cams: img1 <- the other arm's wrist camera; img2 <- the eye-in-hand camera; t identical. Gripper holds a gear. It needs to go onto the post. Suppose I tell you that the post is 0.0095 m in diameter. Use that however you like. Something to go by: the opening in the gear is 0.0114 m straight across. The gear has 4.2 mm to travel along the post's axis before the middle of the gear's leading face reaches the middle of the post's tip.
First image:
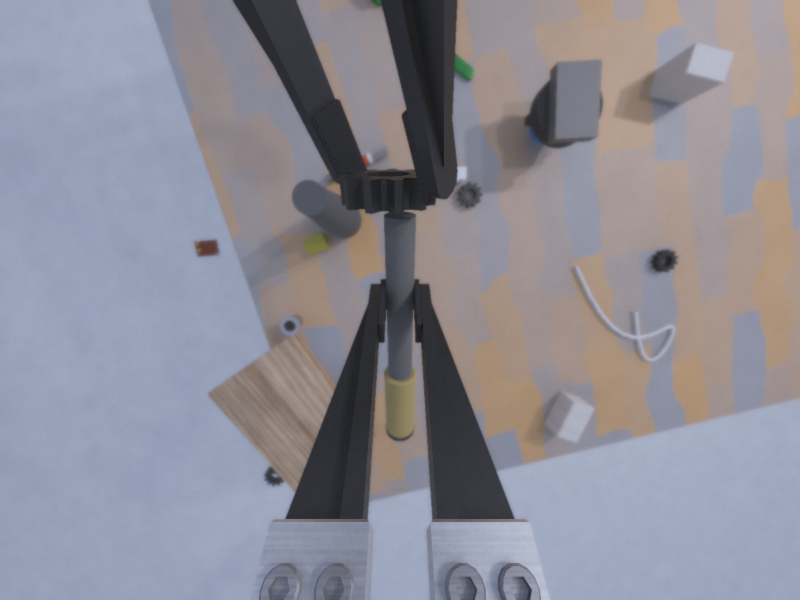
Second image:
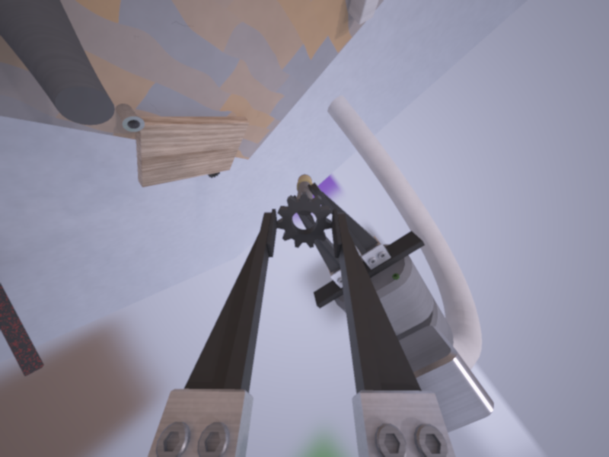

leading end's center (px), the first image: (389, 203)
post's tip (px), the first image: (399, 215)
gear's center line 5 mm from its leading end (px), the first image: (388, 183)
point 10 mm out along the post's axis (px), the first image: (399, 178)
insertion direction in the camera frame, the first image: [0.00, 0.86, 0.51]
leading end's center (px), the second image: (304, 218)
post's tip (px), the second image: (304, 206)
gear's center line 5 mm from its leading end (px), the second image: (304, 221)
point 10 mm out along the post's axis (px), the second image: (304, 211)
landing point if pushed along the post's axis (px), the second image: (304, 215)
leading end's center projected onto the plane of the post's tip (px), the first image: (389, 218)
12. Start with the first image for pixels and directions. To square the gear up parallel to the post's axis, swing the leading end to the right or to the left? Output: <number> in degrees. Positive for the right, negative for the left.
0
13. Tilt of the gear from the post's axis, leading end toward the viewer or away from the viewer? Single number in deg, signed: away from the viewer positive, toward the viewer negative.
0
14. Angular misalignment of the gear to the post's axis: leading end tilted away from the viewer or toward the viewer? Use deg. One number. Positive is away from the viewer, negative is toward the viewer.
0
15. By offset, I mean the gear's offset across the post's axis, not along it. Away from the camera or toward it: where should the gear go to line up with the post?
Away from it
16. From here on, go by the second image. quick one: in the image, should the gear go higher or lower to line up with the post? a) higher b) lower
a
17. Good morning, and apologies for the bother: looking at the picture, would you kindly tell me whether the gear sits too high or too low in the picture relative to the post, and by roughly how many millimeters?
Too low, by 4.8 mm
